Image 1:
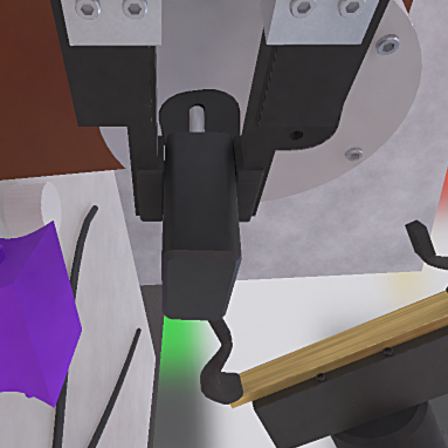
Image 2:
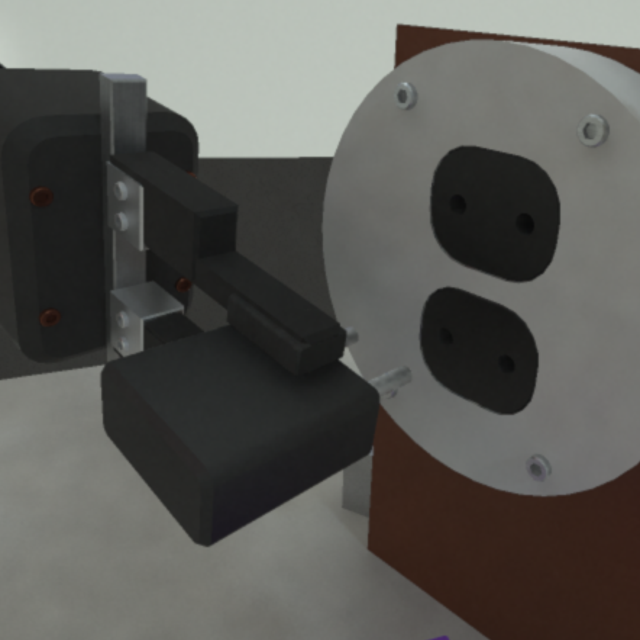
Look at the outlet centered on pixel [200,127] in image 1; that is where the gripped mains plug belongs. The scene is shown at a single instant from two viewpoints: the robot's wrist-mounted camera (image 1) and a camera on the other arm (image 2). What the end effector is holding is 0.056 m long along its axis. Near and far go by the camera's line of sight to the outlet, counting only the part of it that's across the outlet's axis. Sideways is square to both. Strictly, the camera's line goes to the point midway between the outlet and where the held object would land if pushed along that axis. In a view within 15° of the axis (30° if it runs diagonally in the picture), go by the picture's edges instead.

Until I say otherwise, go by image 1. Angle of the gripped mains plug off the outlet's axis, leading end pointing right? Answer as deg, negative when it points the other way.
1
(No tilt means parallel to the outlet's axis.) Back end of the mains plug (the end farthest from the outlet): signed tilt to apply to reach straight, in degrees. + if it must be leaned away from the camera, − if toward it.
2°
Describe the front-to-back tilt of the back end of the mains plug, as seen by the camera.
Leaning toward the camera
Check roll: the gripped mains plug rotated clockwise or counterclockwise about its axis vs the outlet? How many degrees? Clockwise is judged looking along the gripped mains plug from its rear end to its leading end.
clockwise, 8°
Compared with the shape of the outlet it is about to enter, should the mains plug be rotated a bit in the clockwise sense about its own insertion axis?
No
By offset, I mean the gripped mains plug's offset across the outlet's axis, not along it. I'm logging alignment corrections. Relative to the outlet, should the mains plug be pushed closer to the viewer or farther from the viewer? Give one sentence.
It should be pushed farther from the viewer.
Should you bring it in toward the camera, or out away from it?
Out away from it
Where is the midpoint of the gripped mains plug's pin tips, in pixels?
(194, 133)
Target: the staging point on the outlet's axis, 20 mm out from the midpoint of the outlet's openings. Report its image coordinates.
(202, 170)
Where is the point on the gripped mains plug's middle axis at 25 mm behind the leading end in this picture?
(195, 195)
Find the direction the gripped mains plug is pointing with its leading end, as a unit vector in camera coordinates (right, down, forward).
[0.04, -0.83, 0.55]
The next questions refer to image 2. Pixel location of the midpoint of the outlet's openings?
(474, 350)
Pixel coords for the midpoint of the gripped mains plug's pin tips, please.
(379, 353)
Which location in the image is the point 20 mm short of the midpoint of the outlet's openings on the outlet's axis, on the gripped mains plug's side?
(421, 378)
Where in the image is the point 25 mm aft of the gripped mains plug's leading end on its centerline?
(293, 390)
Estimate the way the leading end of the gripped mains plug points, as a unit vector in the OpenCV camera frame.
[0.64, -0.22, 0.74]
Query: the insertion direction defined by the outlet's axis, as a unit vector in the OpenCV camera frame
[0.60, -0.21, 0.77]
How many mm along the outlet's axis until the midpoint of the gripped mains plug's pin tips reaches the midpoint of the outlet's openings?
17.0 mm
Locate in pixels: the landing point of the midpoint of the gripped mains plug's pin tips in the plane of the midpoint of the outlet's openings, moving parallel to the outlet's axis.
(425, 332)
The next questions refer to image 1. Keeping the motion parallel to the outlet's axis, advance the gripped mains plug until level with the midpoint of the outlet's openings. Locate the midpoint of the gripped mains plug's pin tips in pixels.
(193, 95)
